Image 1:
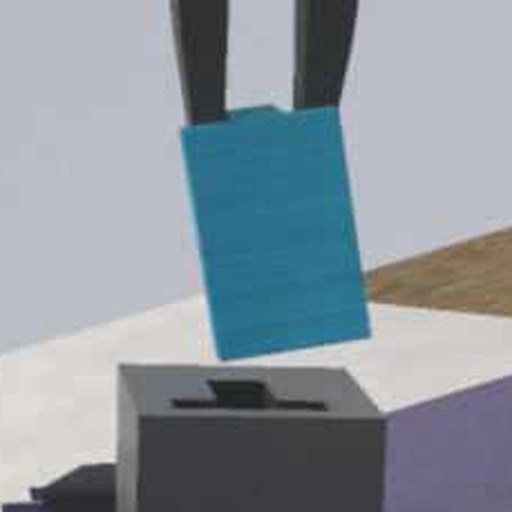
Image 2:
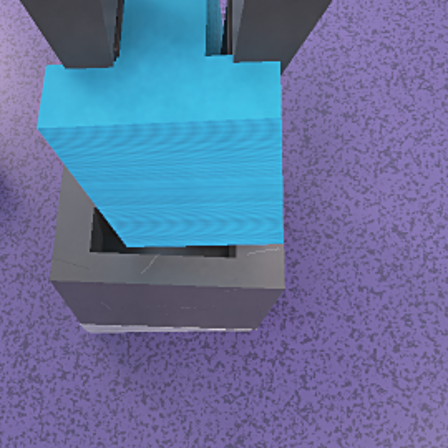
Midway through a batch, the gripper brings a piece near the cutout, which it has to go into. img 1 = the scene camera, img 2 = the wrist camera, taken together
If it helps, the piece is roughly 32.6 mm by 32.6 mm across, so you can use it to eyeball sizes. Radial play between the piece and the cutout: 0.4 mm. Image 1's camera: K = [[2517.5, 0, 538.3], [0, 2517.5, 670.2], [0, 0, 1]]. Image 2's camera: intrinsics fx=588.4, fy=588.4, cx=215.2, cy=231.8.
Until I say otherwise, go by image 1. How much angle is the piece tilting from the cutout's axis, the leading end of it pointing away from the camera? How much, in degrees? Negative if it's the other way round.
+1

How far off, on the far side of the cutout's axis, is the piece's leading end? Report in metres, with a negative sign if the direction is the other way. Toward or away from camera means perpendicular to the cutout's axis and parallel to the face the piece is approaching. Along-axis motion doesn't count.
-0.0012

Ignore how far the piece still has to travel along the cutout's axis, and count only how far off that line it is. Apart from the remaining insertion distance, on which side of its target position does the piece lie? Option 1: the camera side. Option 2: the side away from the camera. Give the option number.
1

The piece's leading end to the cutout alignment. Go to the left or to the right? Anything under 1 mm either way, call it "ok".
Left

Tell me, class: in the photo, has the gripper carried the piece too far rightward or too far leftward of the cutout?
It has carried it too far rightward.

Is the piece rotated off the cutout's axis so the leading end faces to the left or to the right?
Right

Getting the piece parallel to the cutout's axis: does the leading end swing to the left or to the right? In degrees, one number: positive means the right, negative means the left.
-10
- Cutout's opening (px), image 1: [243, 394]
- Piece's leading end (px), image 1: [286, 337]
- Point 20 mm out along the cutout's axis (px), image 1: [246, 303]
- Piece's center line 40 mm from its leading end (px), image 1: [257, 153]
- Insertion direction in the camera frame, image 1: [-0.06, 0.95, 0.29]
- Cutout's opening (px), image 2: [167, 188]
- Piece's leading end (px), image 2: [206, 174]
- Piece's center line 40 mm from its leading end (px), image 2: [173, 59]
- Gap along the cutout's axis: 0.0132 m
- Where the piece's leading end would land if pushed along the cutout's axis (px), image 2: [203, 198]
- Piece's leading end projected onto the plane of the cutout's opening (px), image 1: [284, 397]
